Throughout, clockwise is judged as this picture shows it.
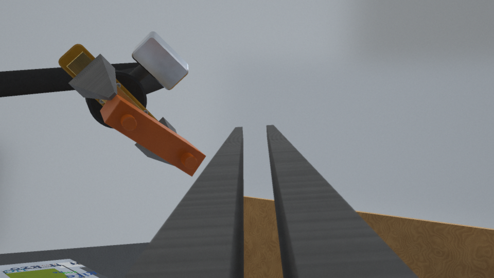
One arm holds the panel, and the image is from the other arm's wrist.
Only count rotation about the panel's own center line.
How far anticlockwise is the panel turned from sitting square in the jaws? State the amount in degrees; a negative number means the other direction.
11
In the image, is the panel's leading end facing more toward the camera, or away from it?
Toward
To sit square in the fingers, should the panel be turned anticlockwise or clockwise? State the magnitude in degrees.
Clockwise, 11°
